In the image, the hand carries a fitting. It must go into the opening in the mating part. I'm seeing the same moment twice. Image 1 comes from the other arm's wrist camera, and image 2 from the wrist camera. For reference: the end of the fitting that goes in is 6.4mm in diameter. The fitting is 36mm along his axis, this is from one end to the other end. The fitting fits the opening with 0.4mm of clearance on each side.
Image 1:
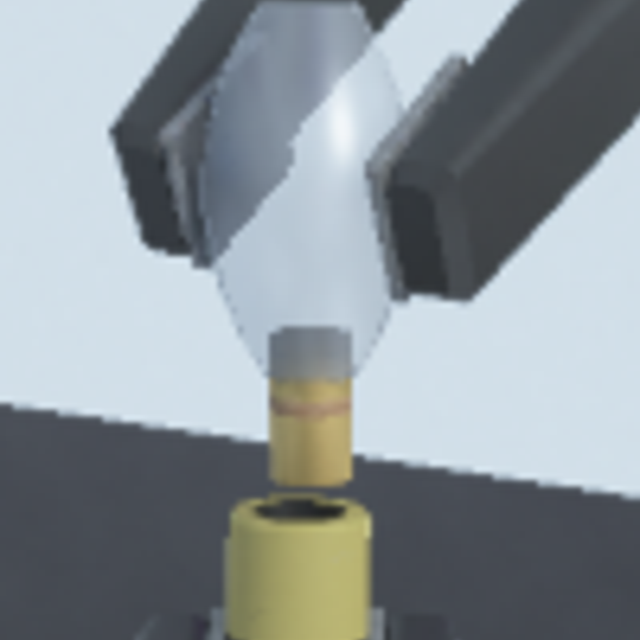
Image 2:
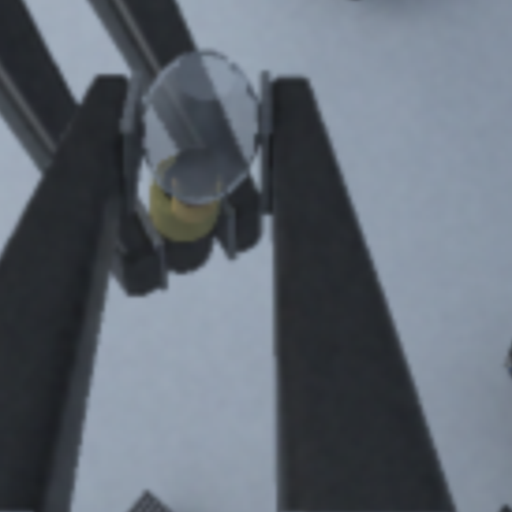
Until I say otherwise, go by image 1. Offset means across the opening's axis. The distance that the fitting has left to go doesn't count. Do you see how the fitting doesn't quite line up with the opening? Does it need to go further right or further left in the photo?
It needs to go further left.
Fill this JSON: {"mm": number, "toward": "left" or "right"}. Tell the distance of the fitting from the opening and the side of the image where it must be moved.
{"mm": 0.9, "toward": "left"}
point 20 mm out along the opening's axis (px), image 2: (191, 123)
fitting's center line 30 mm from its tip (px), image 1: (308, 88)
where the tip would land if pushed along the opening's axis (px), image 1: (311, 499)
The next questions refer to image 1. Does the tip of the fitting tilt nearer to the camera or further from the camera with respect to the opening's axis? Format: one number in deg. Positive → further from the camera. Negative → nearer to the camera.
2
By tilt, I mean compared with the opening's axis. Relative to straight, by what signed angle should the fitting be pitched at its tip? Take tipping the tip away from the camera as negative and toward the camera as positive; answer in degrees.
+2°
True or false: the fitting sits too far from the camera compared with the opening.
True
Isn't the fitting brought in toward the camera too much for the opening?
No
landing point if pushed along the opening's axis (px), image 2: (192, 208)
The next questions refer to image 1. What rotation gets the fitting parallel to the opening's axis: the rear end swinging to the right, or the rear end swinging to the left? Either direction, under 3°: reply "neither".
neither
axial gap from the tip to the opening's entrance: 1.7 mm
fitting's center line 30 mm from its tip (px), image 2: (203, 99)
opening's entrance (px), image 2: (186, 184)
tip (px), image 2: (193, 204)
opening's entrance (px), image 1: (299, 510)
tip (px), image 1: (312, 477)
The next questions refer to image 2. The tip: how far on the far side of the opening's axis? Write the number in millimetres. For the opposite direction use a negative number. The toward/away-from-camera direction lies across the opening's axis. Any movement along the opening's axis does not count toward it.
-3.9
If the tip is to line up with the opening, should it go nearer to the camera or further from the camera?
further
